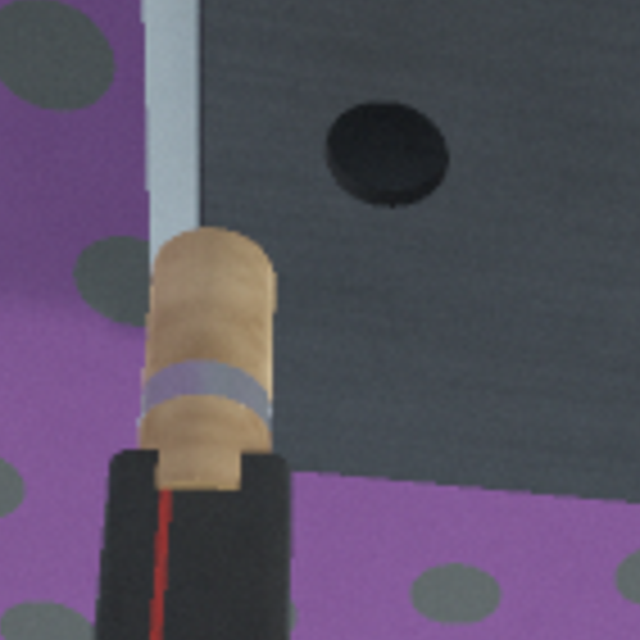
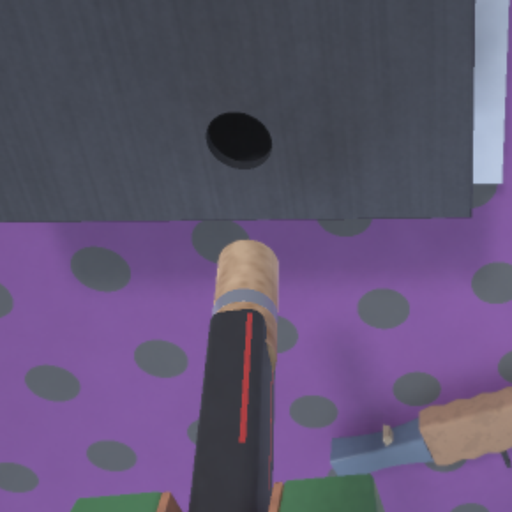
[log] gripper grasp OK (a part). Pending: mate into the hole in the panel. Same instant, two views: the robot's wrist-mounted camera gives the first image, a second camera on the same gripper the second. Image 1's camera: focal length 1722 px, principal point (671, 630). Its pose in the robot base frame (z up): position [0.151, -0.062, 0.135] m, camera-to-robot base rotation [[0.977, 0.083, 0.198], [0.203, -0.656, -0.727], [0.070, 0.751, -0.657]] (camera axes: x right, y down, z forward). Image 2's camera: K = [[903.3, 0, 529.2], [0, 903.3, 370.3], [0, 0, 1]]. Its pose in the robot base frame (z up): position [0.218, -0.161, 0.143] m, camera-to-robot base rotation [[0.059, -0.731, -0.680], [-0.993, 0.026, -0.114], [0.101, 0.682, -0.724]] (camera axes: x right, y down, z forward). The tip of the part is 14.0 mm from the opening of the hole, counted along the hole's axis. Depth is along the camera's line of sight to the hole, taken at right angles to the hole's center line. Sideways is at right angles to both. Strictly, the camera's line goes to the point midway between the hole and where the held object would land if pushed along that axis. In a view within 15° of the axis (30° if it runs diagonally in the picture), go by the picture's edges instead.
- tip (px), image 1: (214, 270)
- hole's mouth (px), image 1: (386, 155)
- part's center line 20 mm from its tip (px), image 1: (201, 500)
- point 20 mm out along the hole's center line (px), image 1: (374, 329)
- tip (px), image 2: (248, 263)
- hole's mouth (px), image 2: (239, 141)
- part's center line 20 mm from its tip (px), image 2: (243, 351)
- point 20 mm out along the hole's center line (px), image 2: (218, 221)
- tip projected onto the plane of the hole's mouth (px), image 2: (260, 207)
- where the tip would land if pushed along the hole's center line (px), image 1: (234, 151)
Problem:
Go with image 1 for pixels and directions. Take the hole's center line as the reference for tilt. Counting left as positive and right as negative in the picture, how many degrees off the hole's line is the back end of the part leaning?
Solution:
-4°
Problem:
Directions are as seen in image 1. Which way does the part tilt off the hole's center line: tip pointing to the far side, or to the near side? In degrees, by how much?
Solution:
near side, 5°
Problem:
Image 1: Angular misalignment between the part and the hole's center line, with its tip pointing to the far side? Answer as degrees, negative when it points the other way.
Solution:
-5
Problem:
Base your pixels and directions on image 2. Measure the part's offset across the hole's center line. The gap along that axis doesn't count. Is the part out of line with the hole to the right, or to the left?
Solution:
right
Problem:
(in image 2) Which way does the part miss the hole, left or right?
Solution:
right
